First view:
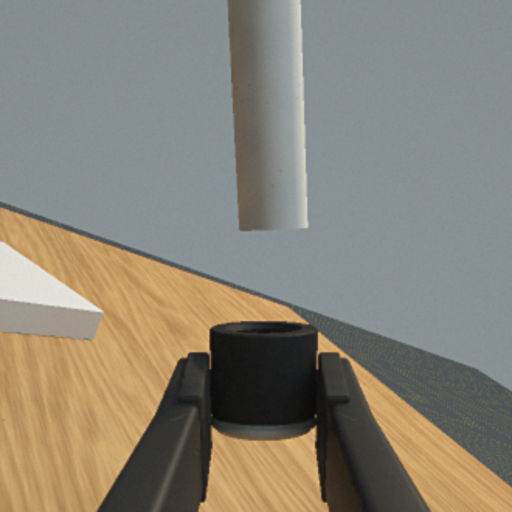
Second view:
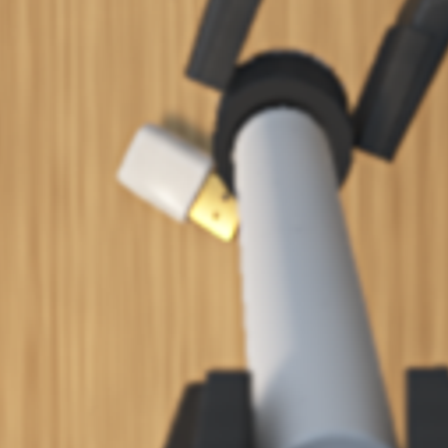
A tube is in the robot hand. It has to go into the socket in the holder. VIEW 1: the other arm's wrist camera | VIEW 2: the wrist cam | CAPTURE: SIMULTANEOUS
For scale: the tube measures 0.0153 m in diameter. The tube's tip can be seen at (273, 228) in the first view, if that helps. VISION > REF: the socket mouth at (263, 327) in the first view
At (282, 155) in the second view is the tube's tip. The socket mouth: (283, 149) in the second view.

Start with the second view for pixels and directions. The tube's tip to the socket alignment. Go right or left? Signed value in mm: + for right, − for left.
+0.1
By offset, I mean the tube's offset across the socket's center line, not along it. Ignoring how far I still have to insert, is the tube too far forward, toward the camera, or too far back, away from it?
It's too far forward.
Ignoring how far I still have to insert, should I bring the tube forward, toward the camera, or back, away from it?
I should bring it back.
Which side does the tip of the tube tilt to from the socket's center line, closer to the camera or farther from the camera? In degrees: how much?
Closer, 0.1°
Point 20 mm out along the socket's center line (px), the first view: (263, 241)
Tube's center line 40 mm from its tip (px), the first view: (265, 36)
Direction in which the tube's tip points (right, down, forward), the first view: [0.05, 0.98, 0.21]
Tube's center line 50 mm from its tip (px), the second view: (297, 260)
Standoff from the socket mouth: 22.8 mm
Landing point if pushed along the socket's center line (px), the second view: (282, 118)
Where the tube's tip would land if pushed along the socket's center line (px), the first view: (273, 330)
